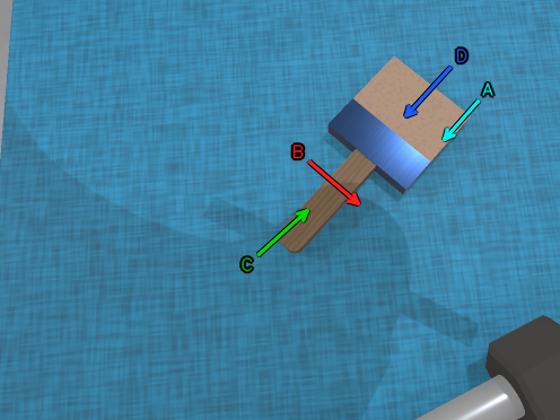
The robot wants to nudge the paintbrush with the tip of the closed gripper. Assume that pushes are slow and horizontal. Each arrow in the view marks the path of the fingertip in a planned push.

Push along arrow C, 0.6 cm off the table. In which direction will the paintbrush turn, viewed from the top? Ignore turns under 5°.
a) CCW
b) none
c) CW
b
